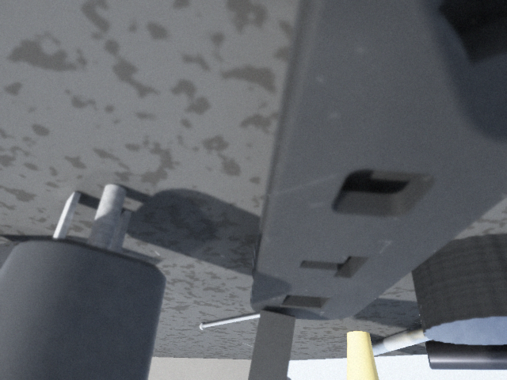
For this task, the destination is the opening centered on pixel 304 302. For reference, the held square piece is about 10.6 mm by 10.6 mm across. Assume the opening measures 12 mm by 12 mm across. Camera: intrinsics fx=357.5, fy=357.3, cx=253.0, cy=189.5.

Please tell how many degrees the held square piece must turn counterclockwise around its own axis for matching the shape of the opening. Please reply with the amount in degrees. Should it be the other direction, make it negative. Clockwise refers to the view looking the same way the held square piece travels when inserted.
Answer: -3
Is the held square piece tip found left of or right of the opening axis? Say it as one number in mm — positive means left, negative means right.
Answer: 8.1
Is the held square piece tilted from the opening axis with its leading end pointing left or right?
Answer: right
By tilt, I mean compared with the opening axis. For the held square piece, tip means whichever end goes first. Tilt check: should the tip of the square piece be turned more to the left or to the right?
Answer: left
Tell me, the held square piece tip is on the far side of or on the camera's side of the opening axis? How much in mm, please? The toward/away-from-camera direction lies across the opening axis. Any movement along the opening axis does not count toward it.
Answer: 9.1 mm to the far side
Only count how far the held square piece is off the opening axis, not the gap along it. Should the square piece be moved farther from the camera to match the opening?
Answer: No
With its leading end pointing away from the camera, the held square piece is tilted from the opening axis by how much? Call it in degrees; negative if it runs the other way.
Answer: -6
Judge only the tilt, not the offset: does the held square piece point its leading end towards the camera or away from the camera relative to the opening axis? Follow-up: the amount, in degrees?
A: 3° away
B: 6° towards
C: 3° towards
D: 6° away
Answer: B
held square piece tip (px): (277, 314)
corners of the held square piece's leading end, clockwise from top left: (262, 308), (294, 315), (291, 319), (262, 313)
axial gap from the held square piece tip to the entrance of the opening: 1.4 mm
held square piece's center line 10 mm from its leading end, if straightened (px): (277, 349)
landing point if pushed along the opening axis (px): (277, 309)
